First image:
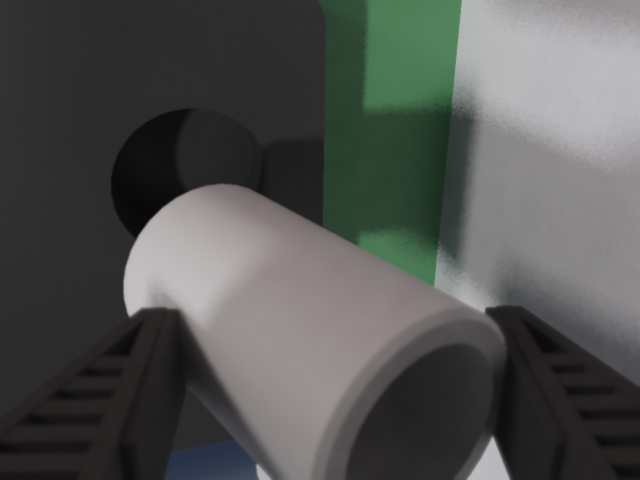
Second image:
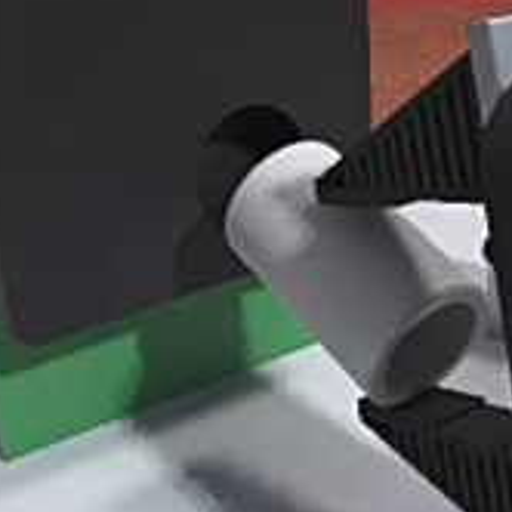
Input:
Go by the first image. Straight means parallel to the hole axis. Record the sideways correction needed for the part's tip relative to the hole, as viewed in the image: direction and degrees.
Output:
Right, 19°
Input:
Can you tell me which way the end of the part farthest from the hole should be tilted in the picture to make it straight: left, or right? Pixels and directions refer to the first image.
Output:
Left
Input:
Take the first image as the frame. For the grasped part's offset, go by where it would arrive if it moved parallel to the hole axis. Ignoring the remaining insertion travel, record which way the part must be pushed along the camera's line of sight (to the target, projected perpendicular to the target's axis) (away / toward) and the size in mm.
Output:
Toward, 6.8 mm
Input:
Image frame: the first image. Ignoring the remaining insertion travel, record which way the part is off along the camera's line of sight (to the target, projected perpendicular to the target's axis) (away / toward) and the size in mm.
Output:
Away, 6.8 mm
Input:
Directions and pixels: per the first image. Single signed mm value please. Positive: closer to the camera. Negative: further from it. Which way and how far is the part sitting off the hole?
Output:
-6.8
